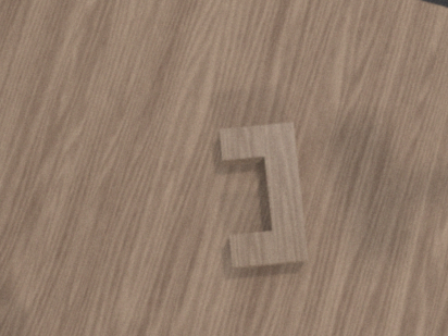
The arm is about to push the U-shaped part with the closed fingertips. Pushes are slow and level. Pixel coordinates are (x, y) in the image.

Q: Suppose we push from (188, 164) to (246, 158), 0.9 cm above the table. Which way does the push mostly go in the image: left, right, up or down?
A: right

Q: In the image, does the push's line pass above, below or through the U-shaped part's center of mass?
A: Above it

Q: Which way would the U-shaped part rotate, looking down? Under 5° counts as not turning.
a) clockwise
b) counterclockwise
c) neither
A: a
